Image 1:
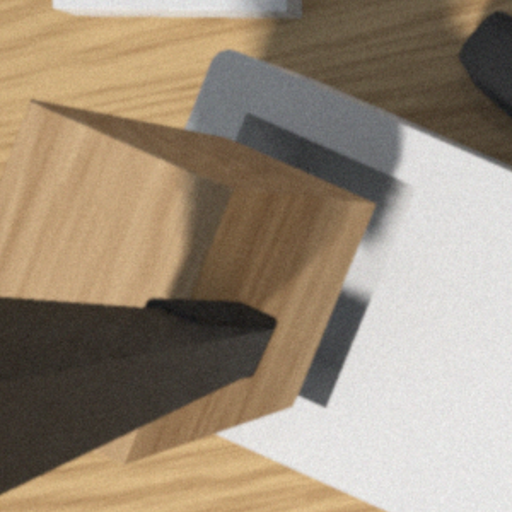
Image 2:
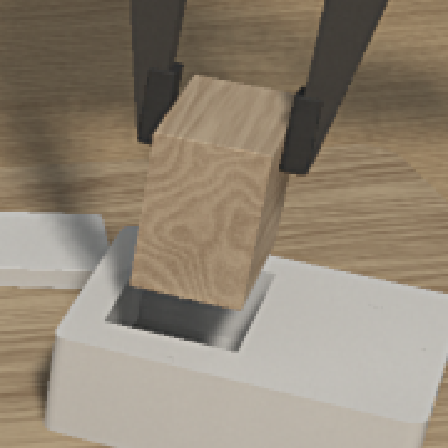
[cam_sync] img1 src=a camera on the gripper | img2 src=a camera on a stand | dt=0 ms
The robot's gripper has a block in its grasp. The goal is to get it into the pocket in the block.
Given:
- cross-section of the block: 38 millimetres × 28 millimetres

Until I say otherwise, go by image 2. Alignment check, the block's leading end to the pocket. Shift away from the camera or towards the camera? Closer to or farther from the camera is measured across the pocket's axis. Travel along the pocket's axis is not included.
Away
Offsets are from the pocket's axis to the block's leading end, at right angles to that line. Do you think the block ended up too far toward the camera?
Yes
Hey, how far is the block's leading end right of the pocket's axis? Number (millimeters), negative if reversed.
+1.6
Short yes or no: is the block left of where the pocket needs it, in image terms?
No
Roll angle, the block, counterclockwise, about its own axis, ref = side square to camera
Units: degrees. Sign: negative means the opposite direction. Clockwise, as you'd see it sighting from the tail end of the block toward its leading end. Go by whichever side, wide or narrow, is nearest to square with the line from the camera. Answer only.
-9
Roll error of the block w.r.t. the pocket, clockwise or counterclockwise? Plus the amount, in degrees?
0 degrees
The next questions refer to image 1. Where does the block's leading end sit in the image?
x=260, y=272
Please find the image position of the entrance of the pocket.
x=286, y=261
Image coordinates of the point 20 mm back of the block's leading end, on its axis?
x=186, y=277
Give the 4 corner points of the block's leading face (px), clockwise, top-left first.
x=227, y=137, x=376, y=203, x=293, y=406, x=147, y=340
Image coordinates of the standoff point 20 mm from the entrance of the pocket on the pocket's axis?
x=220, y=263
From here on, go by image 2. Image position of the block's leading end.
x=203, y=265
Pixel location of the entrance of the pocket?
x=191, y=297
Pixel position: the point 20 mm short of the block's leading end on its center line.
x=216, y=194
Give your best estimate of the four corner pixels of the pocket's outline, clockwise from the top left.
x=149, y=246, x=276, y=273, x=237, y=352, x=103, y=321
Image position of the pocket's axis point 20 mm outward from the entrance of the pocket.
x=204, y=228
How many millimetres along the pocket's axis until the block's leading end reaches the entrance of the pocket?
10.5 mm
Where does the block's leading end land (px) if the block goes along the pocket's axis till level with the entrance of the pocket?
x=197, y=300
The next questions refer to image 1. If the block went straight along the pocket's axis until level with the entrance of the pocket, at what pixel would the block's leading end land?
x=292, y=271
